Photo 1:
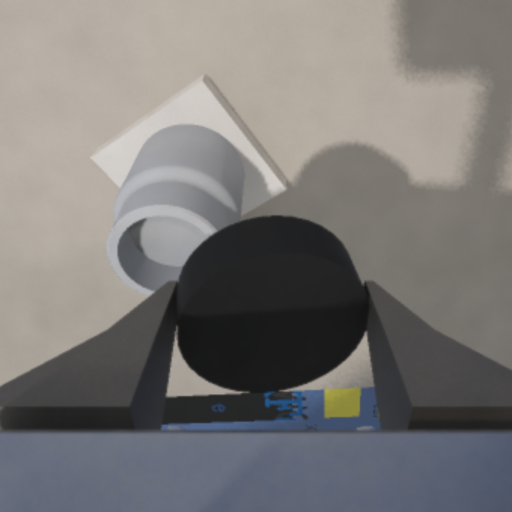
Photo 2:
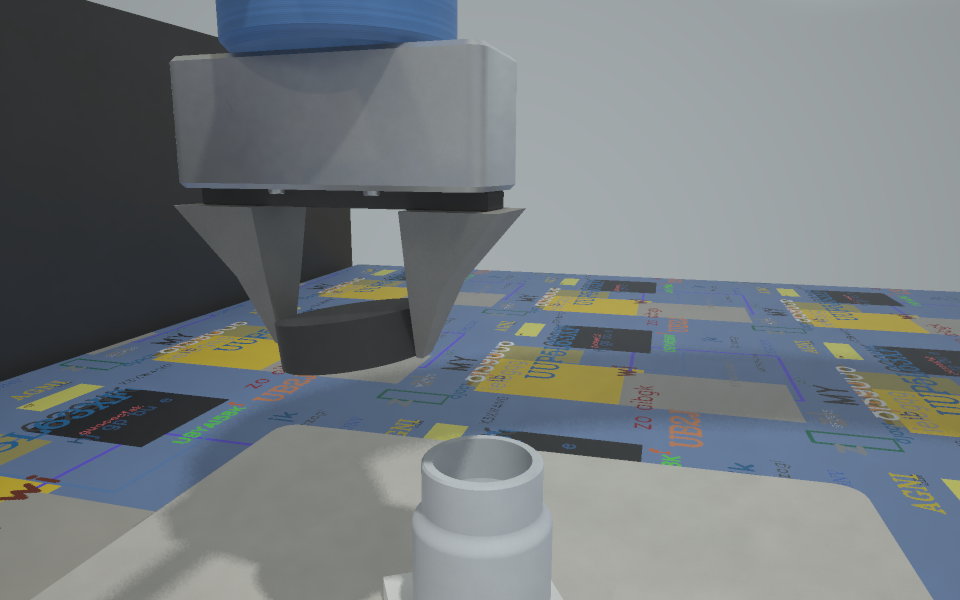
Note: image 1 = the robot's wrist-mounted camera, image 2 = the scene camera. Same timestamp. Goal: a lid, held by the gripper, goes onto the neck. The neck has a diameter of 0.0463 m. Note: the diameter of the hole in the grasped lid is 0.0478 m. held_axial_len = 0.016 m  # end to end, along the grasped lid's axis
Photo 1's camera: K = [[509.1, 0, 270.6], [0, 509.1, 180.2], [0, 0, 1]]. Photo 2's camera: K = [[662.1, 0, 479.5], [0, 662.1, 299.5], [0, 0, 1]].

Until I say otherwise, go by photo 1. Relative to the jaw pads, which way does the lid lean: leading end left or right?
left

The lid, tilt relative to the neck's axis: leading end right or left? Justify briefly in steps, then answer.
Leading end at (266, 287)
10 mm back along its center line: (272, 312)
If it were straight, that would be at (266, 312)
The difference has a component of 5.5 px right
At about 3.6 px/mm, that's 5.5 / 3.6 = 1.5 mm
Its back end leans asin(1.5 / 10) = 9° that way, so its leading end points left
Answer: left

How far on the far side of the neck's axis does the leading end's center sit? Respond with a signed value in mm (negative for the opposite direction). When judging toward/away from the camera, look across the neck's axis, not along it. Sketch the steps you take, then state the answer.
Photo 1: leading end at (266, 287), neck at (166, 256)
Photo 2: leading end at (357, 356), neck at (482, 458)
Let g be the gap along the axis, d the offset away from photo 1's camera, and s the offset to the right in photo 1
s ≈ 34.5 mm
In photo 1 it looks 1.5 mm out along the axis: 0.63 g + 0.77 d - 0.1 s = 1.5
In photo 2 it looks 35.1 mm out along the axis: 0.9 g + 0.37 d + 0.21 s = 35.1
Solving: g = 42.7 mm, d = -28.5 mm
Answer: -28.5

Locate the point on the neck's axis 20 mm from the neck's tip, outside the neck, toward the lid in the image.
(156, 291)

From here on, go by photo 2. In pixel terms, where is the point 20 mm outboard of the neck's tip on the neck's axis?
(482, 408)

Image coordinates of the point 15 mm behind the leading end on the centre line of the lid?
(351, 314)

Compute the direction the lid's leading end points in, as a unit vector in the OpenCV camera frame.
[0.13, 0.98, 0.12]

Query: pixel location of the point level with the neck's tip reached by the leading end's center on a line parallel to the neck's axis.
(361, 468)

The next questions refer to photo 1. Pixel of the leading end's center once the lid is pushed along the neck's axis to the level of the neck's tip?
(267, 208)

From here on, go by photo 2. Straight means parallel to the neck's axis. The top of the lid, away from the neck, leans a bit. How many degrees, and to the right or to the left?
7° to the left

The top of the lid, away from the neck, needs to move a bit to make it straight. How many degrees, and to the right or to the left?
7° to the right
